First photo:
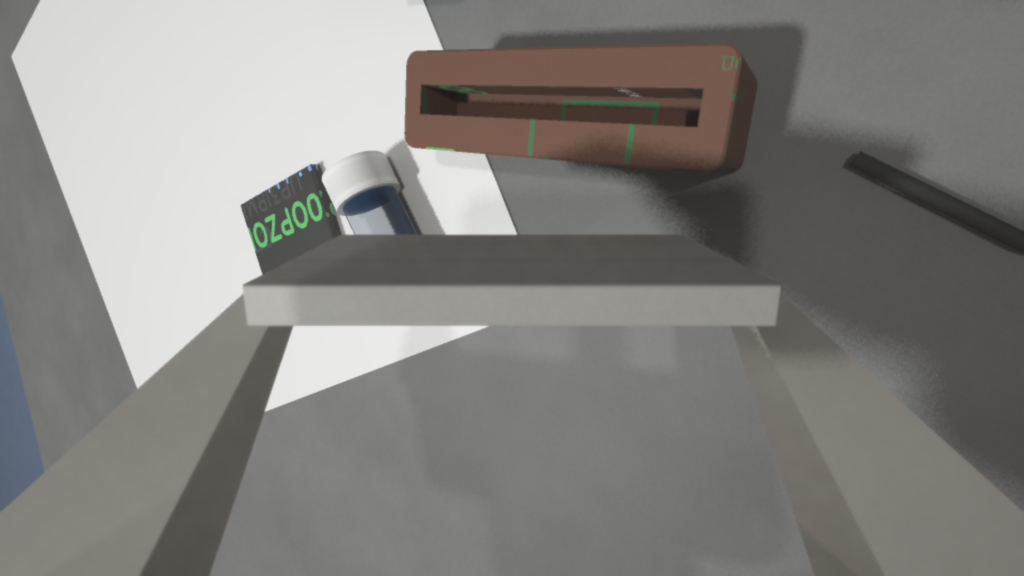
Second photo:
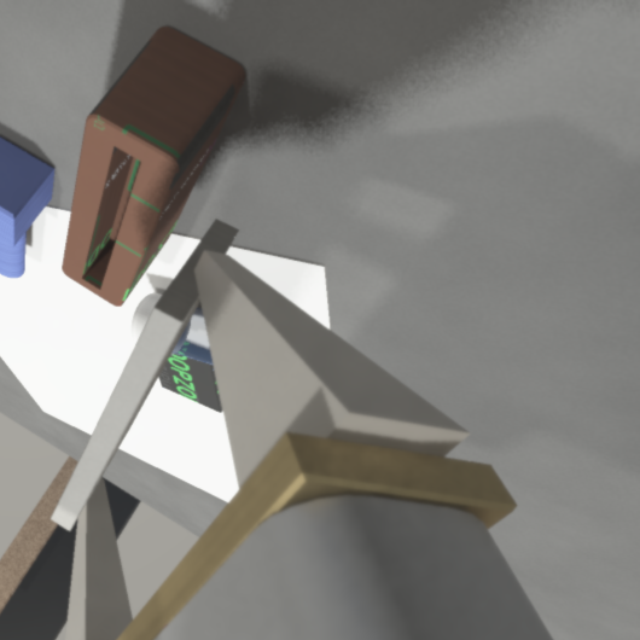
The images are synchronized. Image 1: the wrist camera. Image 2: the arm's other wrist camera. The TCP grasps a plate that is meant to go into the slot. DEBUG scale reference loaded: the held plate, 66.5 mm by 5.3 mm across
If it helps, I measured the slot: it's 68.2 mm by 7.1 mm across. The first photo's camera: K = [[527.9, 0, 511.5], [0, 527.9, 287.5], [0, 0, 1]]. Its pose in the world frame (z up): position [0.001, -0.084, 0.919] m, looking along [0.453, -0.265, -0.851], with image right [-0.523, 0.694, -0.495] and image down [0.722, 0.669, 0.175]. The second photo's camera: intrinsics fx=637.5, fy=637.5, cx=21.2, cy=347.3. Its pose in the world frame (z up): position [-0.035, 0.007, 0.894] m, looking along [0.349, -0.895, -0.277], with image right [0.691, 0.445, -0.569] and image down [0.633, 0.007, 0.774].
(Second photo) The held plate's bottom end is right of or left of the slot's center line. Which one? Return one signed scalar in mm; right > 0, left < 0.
28
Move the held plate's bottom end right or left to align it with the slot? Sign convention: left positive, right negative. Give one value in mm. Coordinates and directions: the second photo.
28
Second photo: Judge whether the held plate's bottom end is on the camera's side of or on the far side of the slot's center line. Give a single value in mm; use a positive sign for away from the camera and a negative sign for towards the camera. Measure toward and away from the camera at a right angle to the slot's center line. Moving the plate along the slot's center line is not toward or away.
-9
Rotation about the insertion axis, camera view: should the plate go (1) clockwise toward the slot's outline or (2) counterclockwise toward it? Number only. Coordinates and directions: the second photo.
1
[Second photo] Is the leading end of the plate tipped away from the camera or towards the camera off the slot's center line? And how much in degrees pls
away, 30 degrees
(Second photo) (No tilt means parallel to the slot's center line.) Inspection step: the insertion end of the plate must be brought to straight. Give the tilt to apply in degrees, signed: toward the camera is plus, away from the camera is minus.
30°
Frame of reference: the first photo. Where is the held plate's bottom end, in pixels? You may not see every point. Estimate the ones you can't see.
[512, 247]
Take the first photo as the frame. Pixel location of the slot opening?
[541, 103]
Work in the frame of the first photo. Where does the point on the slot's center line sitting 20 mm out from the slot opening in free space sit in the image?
[494, 90]
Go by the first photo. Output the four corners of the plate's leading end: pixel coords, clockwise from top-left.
[341, 234], [682, 234], [679, 261], [344, 261]
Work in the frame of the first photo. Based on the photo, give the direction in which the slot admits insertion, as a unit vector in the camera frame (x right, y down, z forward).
[0.49, -0.18, 0.85]
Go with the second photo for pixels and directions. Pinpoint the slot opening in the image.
[105, 231]
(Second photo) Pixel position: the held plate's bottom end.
[167, 338]
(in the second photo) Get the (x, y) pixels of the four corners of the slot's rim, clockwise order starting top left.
[114, 145], [141, 161], [100, 290], [81, 278]
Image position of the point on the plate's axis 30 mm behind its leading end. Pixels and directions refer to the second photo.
[122, 410]
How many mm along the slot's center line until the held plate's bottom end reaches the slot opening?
20 mm
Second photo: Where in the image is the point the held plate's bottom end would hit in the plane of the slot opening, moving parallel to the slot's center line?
[207, 277]
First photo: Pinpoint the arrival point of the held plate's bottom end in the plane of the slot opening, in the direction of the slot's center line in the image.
[555, 238]
